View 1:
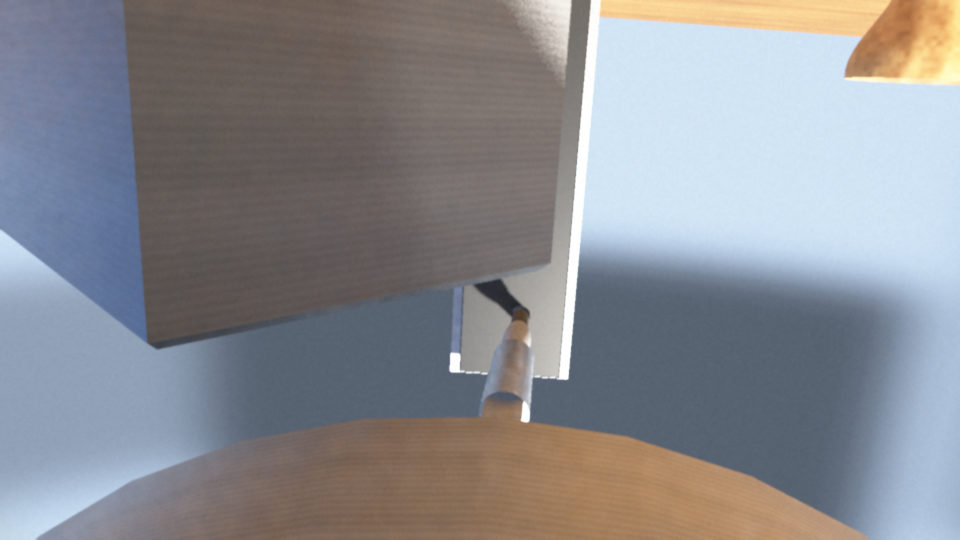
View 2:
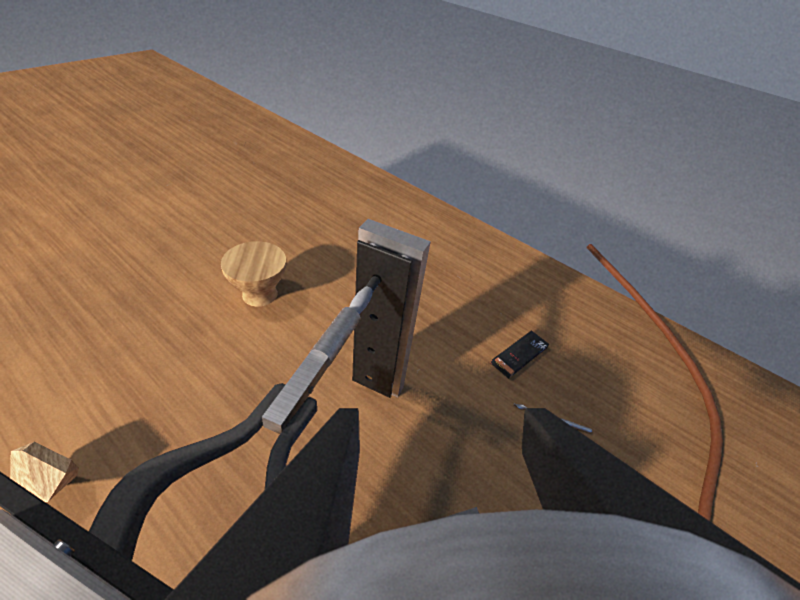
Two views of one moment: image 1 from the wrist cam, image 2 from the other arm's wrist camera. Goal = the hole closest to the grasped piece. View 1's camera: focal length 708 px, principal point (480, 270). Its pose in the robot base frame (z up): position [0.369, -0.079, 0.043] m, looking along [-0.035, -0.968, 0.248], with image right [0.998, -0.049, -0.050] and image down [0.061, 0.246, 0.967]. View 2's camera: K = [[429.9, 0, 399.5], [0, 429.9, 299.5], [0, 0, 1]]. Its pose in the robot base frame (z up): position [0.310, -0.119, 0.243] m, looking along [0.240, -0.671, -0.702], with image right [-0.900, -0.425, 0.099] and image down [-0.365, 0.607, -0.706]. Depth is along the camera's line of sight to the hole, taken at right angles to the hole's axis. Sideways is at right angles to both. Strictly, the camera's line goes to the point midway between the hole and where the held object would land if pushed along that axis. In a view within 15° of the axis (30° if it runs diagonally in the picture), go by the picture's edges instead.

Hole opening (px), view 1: (520, 315)
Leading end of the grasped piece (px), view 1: (520, 317)
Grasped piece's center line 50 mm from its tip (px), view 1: (505, 402)
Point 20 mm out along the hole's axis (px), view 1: (521, 340)
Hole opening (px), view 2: (377, 278)
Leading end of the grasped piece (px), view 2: (375, 280)
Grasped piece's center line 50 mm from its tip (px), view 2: (325, 350)
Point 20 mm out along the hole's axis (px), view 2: (357, 303)
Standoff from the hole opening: 1.4 mm
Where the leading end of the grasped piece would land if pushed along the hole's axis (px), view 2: (377, 278)
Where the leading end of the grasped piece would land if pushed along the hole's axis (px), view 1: (520, 315)
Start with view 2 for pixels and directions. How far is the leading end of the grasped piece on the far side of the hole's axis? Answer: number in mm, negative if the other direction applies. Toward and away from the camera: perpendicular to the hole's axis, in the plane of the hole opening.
-0.1
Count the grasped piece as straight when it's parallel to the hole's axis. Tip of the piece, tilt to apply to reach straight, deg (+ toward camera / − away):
3.6°
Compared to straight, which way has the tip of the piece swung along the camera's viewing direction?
Away from the camera
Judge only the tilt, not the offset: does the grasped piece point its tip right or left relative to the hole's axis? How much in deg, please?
Left, 2.4 degrees
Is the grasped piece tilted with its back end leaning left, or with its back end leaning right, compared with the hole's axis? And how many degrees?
Right, 2.4 degrees
